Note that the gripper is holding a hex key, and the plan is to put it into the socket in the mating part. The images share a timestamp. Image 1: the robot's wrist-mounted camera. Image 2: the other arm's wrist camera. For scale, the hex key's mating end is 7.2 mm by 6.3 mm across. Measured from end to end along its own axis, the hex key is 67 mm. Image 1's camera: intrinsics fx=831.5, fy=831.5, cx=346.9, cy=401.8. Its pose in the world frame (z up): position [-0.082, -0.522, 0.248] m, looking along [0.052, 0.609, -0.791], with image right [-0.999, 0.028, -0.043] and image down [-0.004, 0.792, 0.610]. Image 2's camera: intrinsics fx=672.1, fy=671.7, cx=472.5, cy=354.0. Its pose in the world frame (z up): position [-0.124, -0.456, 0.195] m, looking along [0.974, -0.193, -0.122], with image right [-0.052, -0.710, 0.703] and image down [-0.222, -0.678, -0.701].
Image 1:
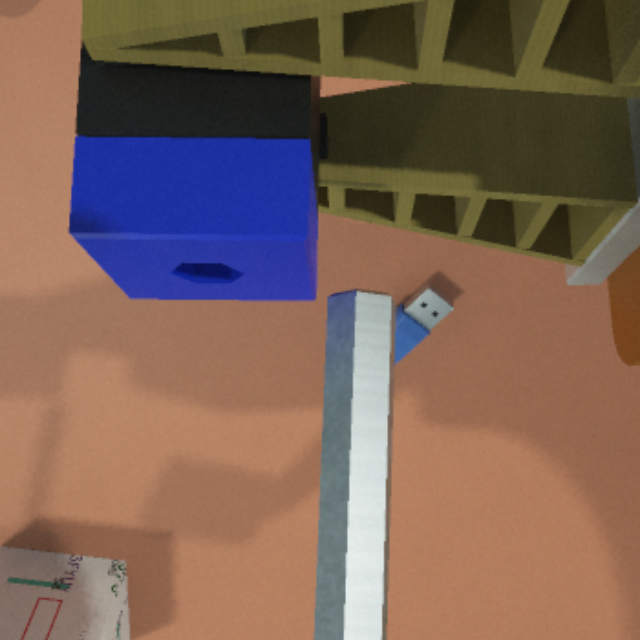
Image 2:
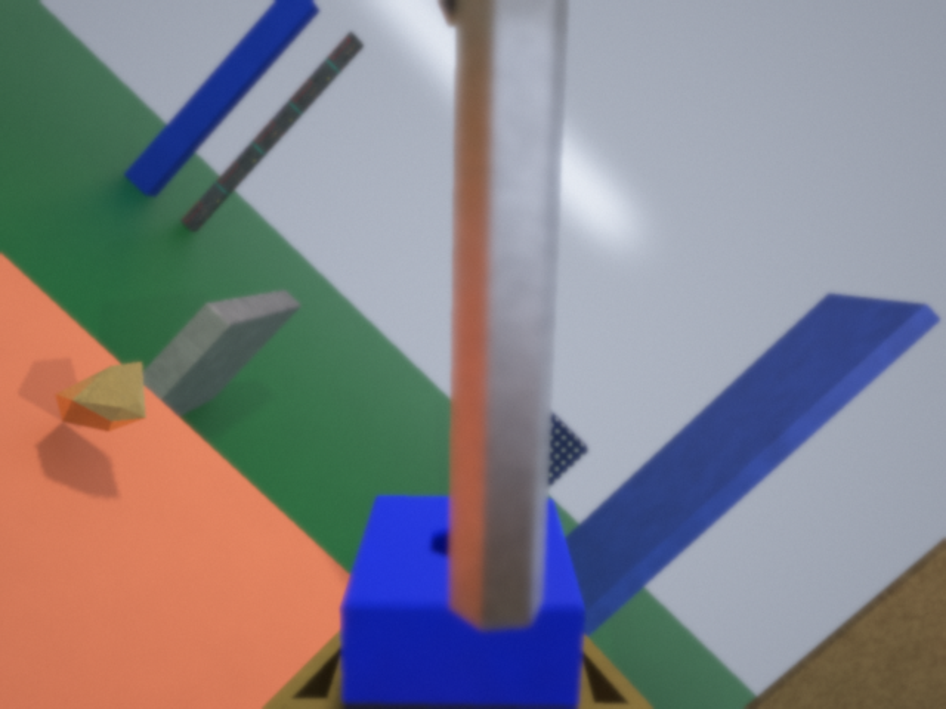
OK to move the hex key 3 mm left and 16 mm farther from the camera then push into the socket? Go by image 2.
Not yet. Roll the hex key 20° counterclockwise, as seen from its rear end. Then make that move, and slide it straight in.
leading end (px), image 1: (362, 297)
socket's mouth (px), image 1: (207, 273)
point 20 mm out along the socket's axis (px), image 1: (199, 468)
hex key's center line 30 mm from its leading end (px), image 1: (351, 607)
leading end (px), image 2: (496, 608)
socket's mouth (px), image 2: (464, 541)
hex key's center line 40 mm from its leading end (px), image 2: (511, 44)
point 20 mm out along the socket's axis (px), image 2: (468, 346)
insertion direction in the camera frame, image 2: [-0.02, 0.97, 0.22]
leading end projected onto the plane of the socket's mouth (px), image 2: (495, 644)
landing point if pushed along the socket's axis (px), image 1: (362, 267)
